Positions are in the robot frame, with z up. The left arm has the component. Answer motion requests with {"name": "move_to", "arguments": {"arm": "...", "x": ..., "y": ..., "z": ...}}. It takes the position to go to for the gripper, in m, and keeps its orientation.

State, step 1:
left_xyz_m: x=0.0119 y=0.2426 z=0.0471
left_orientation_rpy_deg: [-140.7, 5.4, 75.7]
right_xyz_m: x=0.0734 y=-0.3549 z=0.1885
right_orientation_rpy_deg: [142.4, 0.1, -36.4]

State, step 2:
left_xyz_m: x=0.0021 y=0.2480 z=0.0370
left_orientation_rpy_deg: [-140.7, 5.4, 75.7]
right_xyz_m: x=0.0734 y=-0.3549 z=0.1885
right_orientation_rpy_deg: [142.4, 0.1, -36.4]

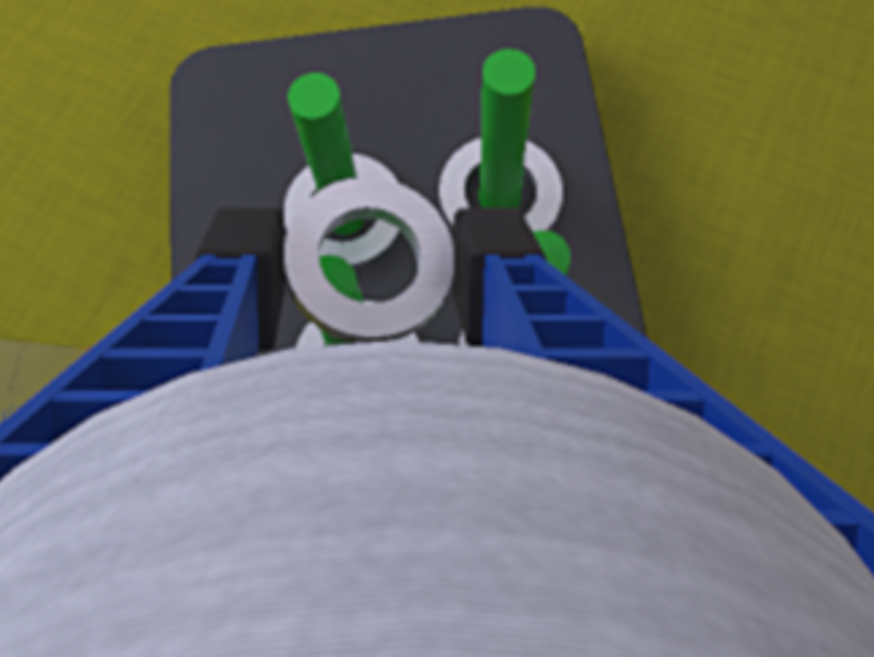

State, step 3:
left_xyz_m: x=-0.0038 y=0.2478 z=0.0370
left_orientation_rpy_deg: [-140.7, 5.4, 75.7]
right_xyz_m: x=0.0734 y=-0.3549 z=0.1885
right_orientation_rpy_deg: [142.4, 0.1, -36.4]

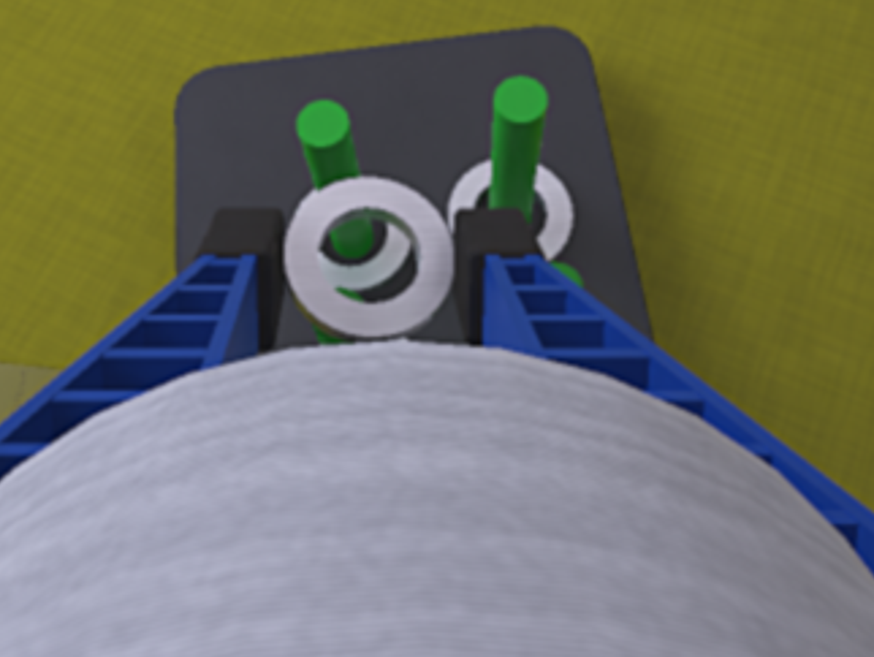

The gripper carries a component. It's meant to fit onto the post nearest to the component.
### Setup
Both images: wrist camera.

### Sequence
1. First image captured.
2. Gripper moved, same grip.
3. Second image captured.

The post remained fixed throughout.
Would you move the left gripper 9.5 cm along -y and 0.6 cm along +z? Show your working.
Now at x=-0.0038 y=0.2478 z=0.0370
Move by x=0.0000 y=-0.0950 z=0.0060
x: -0.0038 + 0.0000 = -0.0038
y: 0.2478 - 0.0950 = 0.1528
z: 0.0370 + 0.0060 = 0.0430
Final answer: {"name": "move_to", "arguments": {"arm": "left", "x": -0.0038, "y": 0.1528, "z": 0.0430}}
